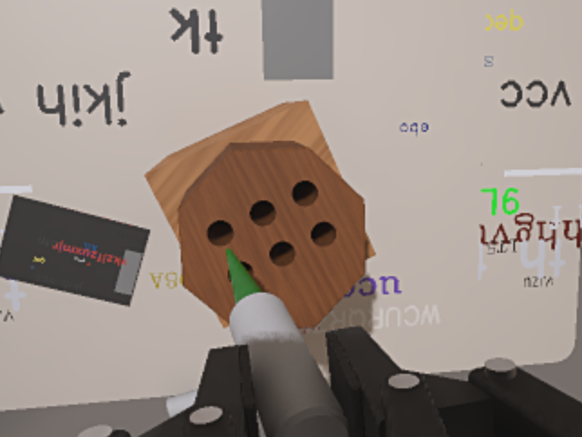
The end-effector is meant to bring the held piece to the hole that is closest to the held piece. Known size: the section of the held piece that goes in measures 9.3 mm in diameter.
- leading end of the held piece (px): (228, 250)
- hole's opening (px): (220, 233)
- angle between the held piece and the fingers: 11°
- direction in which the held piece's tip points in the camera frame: [-0.30, -0.29, 0.91]
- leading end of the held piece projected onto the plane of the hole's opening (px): (227, 227)
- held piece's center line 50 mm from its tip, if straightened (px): (230, 301)
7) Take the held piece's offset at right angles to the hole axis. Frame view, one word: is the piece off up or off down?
up
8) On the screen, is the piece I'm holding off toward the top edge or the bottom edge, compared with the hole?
top
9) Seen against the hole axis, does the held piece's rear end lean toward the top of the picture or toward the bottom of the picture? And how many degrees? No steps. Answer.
down, 8°
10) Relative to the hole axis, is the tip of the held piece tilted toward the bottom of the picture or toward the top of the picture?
up
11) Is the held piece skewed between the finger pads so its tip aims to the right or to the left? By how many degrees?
left, 7°
